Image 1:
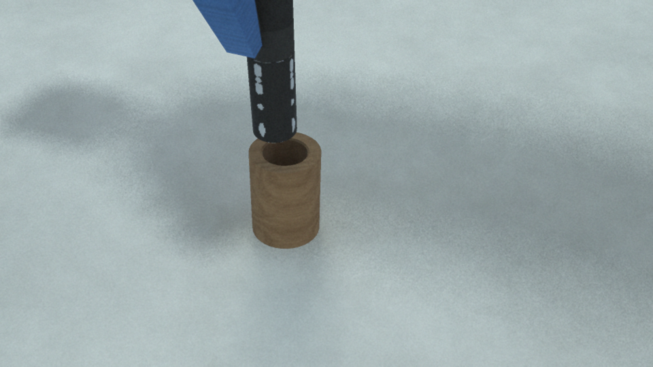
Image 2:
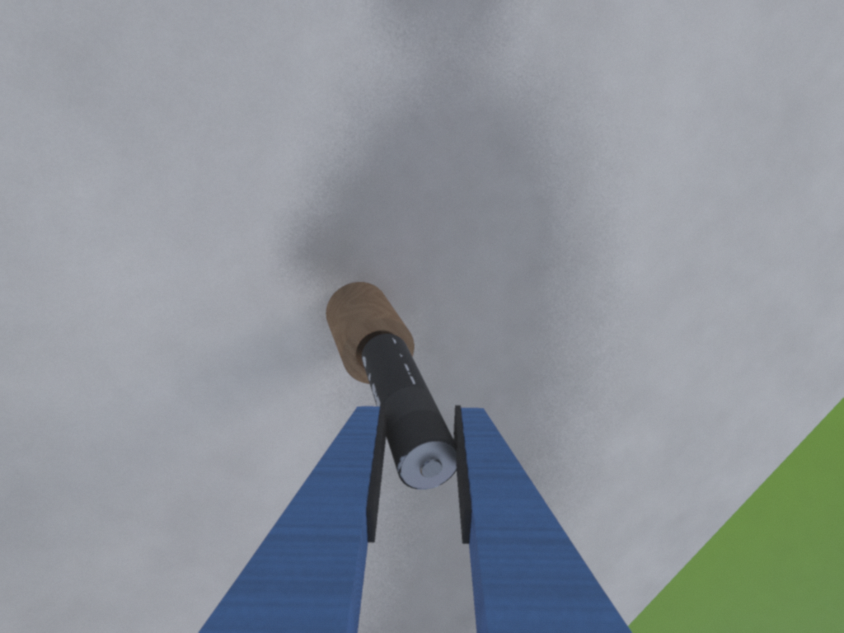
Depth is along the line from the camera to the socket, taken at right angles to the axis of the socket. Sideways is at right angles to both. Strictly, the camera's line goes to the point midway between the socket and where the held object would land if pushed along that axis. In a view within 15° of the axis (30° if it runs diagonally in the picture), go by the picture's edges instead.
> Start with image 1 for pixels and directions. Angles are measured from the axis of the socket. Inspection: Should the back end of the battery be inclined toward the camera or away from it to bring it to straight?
The back end should be inclined 3° away from the camera.
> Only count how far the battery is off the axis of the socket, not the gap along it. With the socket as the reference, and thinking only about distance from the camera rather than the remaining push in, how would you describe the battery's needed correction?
Closer to the camera
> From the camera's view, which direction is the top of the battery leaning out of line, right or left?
Left
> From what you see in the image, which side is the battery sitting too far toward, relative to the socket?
The left
